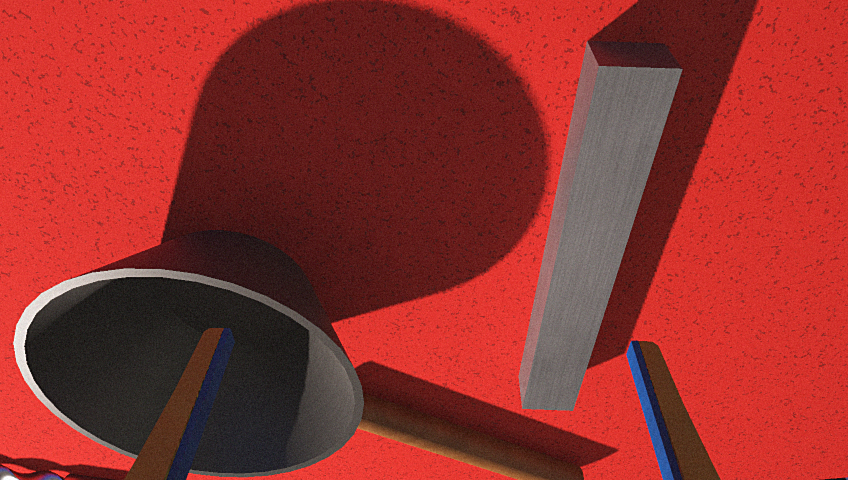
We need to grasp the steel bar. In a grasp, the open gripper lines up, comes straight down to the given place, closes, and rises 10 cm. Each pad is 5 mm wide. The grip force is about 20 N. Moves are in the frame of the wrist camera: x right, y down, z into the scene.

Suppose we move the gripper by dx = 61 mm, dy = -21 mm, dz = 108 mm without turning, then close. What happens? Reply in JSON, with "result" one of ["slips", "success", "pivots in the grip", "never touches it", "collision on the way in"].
{"result": "success"}

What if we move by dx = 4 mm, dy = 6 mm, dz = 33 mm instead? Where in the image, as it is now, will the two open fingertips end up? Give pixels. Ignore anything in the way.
[289, 337] and [601, 347]

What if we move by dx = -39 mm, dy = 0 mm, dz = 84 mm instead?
[199, 296] and [433, 303]

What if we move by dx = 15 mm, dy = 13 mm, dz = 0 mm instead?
[303, 397] and [699, 410]

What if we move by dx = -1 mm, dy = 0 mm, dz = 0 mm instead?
[226, 334] and [621, 346]

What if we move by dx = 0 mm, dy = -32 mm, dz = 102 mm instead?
[319, 207] and [535, 213]
